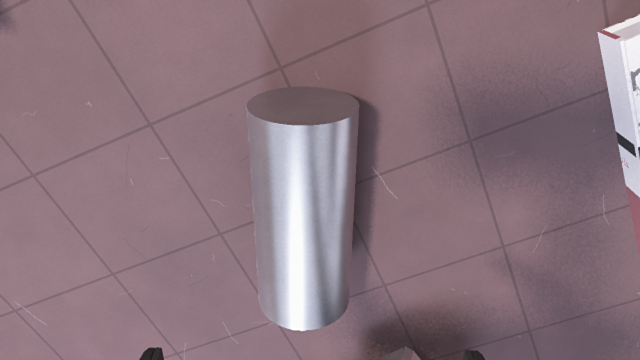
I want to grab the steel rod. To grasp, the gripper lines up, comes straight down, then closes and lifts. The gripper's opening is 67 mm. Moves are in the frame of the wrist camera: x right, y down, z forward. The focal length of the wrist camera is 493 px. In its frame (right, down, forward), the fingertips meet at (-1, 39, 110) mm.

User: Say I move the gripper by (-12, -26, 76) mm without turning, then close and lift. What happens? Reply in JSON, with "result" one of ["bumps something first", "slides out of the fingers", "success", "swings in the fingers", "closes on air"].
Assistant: {"result": "success"}

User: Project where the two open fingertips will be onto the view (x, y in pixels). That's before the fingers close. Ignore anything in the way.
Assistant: (196, 213) and (374, 215)

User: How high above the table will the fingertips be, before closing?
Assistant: 20 mm

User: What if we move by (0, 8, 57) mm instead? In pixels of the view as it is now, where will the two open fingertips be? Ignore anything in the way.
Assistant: (216, 316) and (414, 318)
